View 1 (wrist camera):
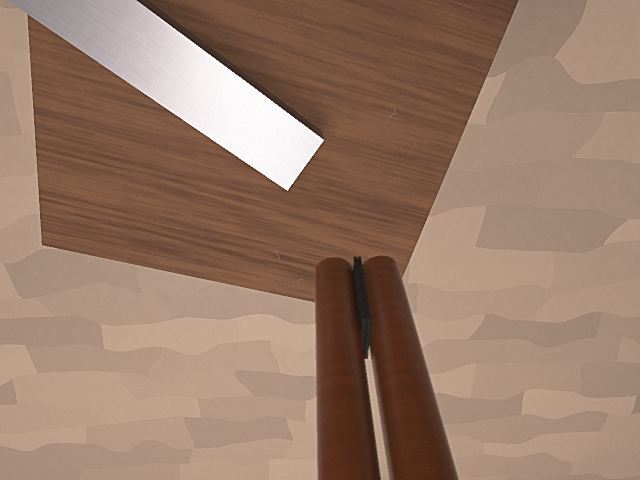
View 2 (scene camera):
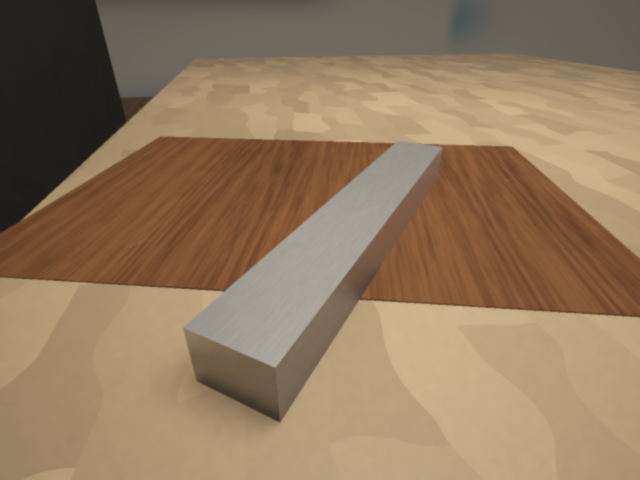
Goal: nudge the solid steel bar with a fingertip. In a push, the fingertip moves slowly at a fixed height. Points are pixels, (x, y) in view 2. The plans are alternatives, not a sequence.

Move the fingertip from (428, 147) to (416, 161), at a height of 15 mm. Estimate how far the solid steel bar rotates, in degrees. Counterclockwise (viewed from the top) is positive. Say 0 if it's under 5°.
0

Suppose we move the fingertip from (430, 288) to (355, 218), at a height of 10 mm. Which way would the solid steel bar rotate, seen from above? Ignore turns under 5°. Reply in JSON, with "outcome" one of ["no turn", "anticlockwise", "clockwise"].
{"outcome": "no turn"}

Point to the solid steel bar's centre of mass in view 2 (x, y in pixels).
(364, 221)

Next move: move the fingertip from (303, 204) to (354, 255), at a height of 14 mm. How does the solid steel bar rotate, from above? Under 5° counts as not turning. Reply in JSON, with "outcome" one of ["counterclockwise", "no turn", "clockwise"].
{"outcome": "counterclockwise"}

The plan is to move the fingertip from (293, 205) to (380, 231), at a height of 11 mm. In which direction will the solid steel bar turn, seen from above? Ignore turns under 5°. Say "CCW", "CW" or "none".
none
